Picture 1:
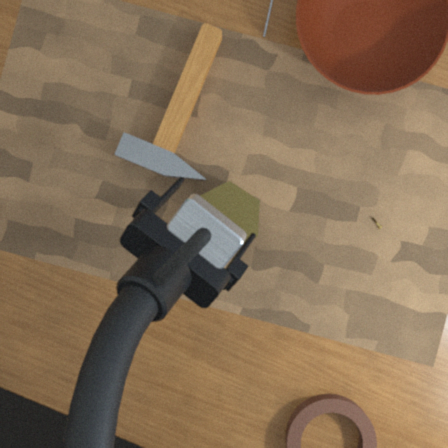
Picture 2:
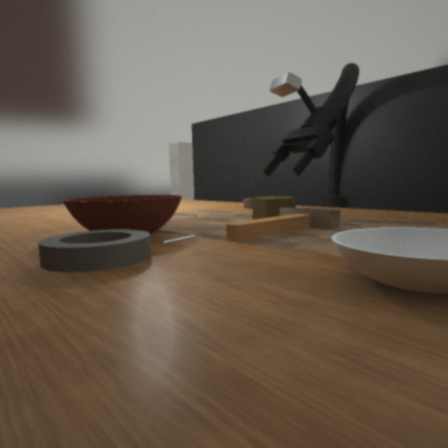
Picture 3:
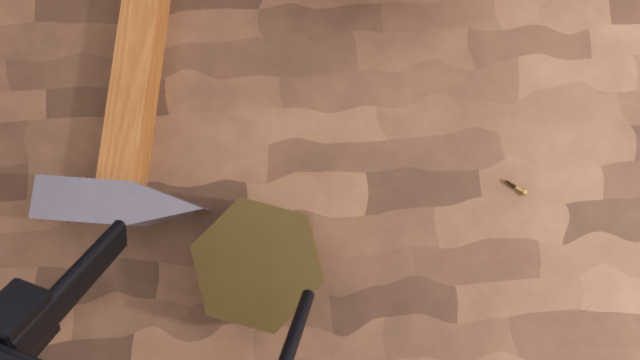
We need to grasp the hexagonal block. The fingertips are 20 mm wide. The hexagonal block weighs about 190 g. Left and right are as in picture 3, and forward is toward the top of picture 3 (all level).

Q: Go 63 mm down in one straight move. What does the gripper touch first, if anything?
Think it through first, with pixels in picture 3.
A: Path of the gripper's tip: (213, 265) to (237, 259)
Height above the table: 92 mm to 28 mm
After 41 mm, a finger hits the hexagonal block at (304, 301).
Answer: The hexagonal block
